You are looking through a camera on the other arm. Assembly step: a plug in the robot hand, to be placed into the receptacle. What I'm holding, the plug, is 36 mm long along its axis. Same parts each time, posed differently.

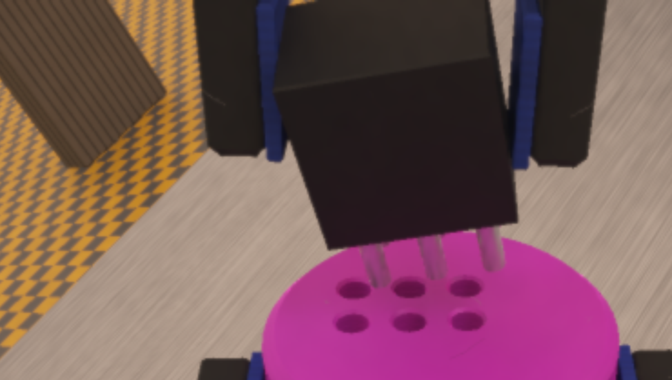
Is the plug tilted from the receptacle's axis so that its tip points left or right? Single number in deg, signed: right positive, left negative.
+10
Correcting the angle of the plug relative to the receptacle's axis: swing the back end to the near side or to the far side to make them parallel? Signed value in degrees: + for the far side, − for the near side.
+10
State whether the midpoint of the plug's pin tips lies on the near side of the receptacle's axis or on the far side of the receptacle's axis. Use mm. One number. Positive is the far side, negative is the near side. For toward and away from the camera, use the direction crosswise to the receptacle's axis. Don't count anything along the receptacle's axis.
+3
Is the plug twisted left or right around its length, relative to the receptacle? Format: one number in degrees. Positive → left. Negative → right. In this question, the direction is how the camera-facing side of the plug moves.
+1
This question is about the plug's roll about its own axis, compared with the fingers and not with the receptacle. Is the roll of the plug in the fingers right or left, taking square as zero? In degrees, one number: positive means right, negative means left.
+1
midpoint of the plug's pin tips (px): [436, 251]
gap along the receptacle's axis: 6 mm

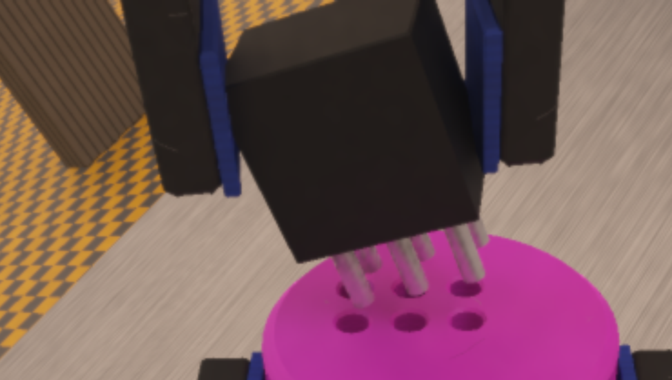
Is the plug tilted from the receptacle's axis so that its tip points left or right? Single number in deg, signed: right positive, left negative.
+18
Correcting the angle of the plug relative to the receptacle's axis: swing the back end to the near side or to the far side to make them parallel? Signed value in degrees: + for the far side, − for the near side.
-1
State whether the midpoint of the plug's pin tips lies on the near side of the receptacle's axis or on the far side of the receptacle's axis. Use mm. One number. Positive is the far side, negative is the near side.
0
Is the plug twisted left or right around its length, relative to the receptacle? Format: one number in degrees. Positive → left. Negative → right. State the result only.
+6
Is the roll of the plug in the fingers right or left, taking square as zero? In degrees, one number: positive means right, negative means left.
-14
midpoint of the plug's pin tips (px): [421, 271]
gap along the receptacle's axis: 6 mm

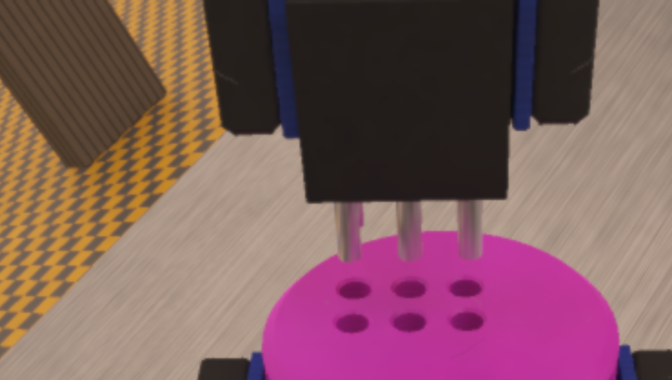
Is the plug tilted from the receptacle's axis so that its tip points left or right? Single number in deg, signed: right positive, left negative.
0
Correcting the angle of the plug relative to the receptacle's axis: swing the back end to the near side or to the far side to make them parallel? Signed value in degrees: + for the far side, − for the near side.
0
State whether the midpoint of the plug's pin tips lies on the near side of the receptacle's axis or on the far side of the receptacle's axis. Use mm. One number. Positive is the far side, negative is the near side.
0
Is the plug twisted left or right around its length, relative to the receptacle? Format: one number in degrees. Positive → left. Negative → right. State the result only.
0
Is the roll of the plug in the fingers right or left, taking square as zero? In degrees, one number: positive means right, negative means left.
-3
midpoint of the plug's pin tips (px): [410, 238]
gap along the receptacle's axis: 11 mm

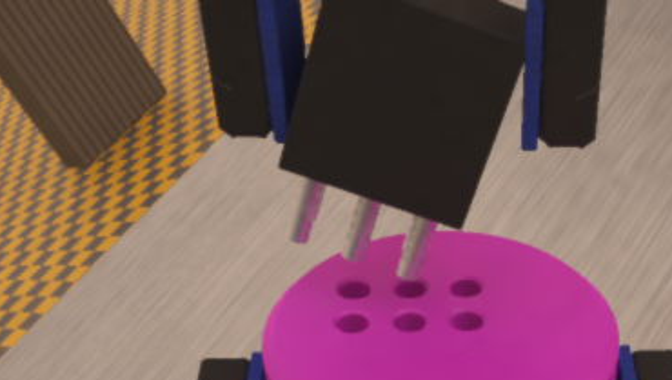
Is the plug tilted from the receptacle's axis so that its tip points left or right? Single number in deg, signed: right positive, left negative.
-20
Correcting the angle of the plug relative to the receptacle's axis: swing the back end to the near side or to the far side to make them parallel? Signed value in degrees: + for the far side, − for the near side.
-6
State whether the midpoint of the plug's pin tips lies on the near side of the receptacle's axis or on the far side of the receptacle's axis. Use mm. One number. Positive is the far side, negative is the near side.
+5
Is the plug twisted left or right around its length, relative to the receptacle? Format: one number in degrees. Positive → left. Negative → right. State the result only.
+6
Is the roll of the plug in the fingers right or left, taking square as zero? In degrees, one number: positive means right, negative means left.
+2
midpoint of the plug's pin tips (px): [356, 244]
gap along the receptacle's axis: 7 mm

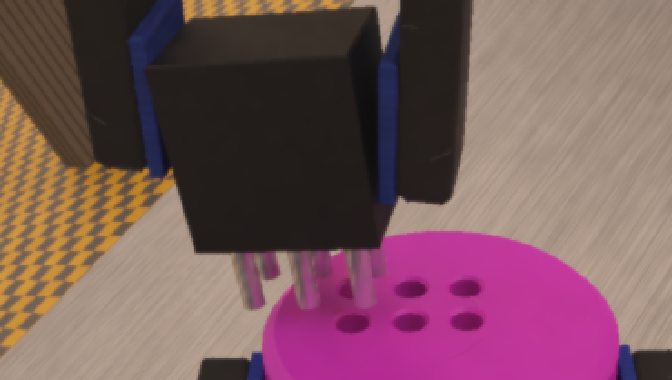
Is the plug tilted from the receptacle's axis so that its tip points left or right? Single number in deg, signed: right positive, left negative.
+5
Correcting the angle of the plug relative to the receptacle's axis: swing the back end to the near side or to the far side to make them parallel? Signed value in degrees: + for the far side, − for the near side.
-4
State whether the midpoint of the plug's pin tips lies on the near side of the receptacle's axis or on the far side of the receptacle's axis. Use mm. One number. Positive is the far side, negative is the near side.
+2
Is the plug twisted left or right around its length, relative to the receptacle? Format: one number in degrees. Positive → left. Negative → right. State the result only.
+9
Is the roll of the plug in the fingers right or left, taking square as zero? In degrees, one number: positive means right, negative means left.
-2
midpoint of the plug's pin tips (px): [316, 288]
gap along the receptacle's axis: 2 mm

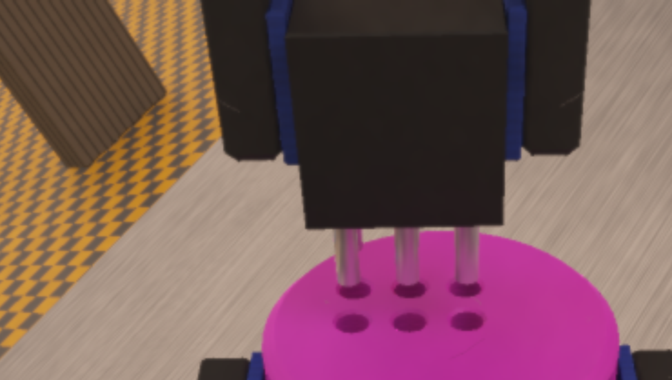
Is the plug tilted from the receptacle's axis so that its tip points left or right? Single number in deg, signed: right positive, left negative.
0
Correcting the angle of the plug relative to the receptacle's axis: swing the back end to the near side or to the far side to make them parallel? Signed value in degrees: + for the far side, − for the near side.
0
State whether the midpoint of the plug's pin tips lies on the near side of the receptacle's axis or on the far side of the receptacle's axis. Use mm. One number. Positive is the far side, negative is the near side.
0
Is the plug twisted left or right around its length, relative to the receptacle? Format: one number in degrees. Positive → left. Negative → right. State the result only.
0
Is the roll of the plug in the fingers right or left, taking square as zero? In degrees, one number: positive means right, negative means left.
0
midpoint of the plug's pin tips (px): [408, 262]
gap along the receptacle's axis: 7 mm

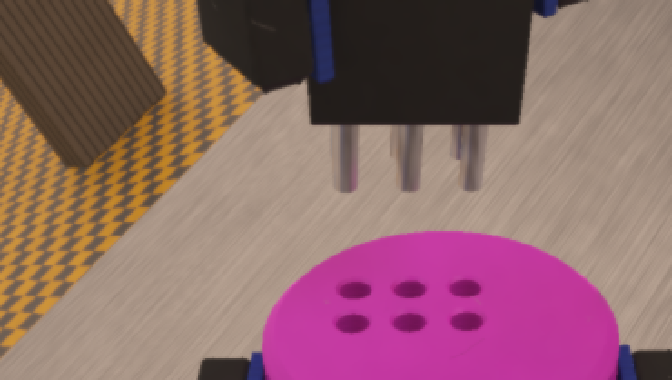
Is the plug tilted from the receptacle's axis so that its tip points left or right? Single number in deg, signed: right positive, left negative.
-4
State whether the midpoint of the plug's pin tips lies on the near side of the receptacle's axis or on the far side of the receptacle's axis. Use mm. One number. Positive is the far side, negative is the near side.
0
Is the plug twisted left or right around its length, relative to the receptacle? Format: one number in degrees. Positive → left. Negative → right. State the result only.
-6
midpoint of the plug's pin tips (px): [405, 170]
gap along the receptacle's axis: 21 mm

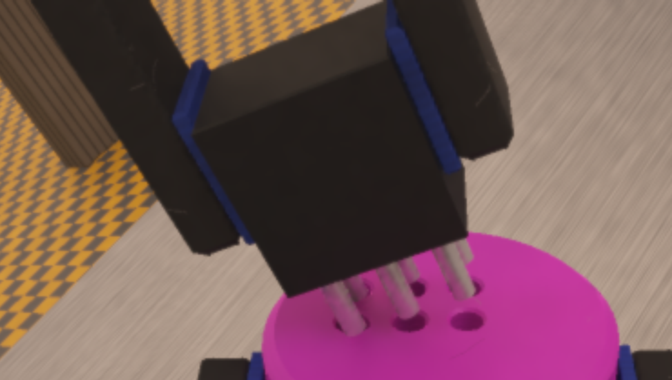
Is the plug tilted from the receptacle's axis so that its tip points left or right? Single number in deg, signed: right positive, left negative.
+21
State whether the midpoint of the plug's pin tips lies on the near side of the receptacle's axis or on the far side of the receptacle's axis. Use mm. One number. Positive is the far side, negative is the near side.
-3
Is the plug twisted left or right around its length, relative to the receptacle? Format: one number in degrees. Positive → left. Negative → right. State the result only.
0
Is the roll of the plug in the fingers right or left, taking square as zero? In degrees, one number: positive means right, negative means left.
0
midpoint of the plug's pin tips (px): [409, 294]
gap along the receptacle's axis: 4 mm
